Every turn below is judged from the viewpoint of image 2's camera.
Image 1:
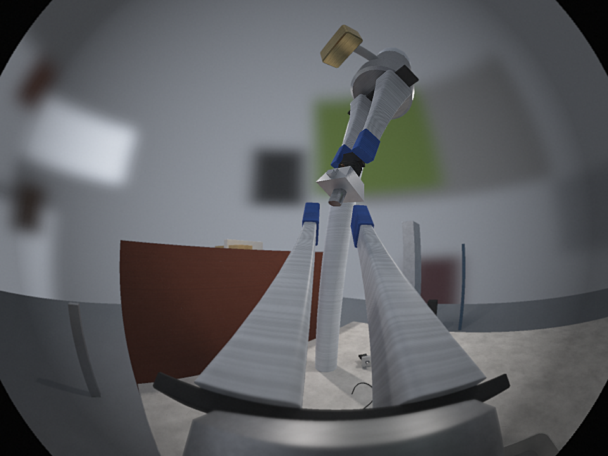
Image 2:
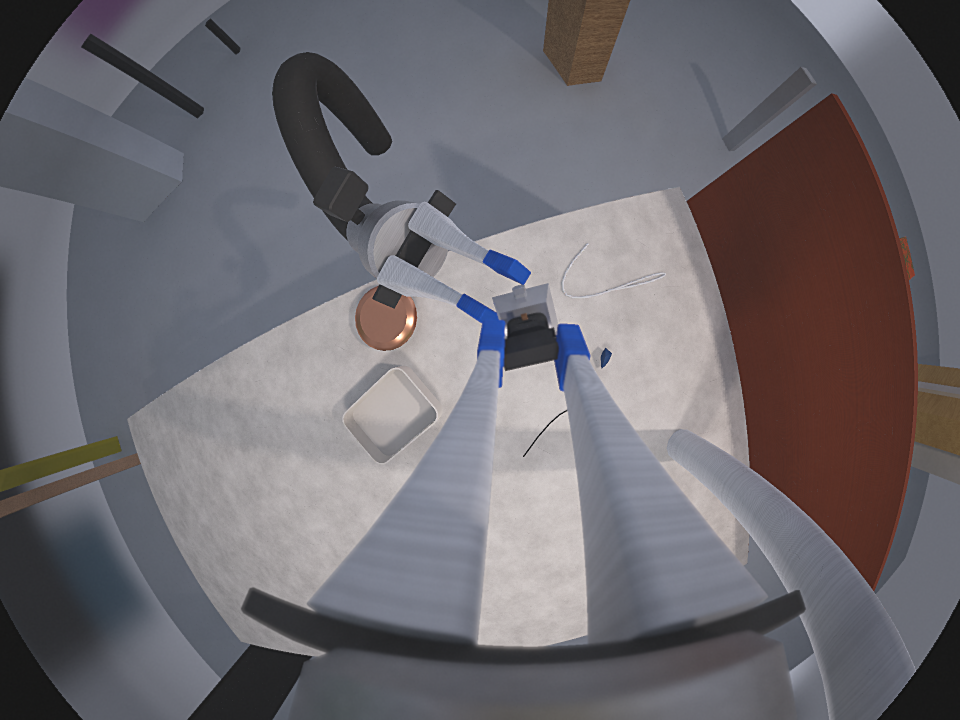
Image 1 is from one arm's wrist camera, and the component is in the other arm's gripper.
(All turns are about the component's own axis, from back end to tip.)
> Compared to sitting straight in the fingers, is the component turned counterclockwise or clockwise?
counterclockwise
